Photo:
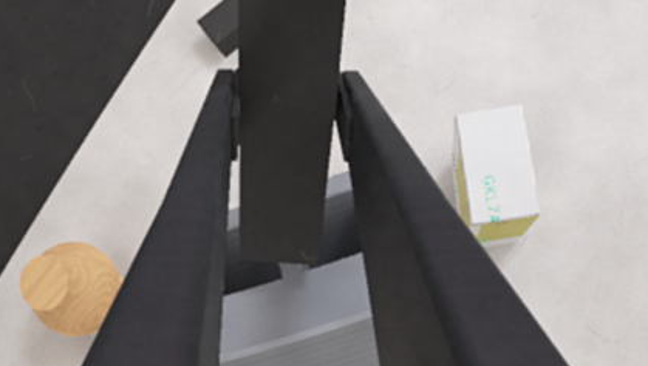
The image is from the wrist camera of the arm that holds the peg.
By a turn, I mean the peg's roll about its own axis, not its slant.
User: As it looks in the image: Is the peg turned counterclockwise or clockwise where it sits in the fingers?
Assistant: clockwise

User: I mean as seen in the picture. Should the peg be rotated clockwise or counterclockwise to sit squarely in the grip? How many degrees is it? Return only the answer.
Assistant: 5 deg counterclockwise

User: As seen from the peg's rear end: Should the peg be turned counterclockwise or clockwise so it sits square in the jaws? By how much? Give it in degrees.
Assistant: 5 deg counterclockwise
